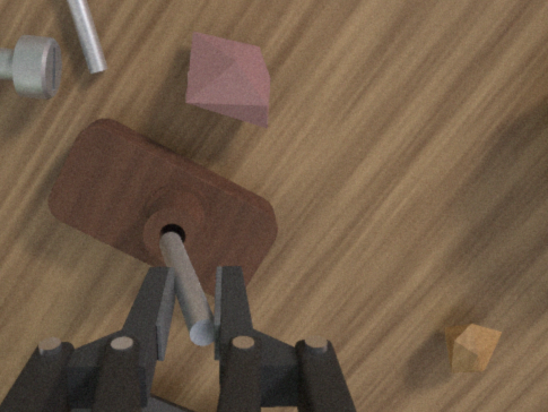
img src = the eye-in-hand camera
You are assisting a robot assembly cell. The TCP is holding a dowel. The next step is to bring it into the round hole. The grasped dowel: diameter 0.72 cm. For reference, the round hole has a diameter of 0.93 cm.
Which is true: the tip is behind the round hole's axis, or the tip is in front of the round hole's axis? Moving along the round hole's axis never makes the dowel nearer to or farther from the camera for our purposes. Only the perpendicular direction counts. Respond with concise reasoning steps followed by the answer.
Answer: Tip at (170, 242), round hole at (172, 236)
Gap along the axis ≈ 9.3 mm
Pushed straight in, it lands at (172, 231)
Its miss has a component of 4.2 px toward the viewer
Scale that way ≈ 2.67 px/mm
Offset = 4.2 / 2.67 = 1.6 mm
So: In front
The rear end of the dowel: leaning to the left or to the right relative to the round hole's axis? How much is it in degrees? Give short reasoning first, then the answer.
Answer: Tip at (170, 242)
50 mm back along its center line: (201, 323)
If it were straight, that would be at (149, 323)
The difference has a component of 50.6 px to the right
At about 4.06 px/mm, that's 50.6 / 4.06 = 12.5 mm
Its rear end leans asin(12.5 / 50) = 14° that way, so its tip points to the left
So: Right, 14°
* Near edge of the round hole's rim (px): (175, 224)
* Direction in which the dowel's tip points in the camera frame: [-0.24, -0.29, 0.93]
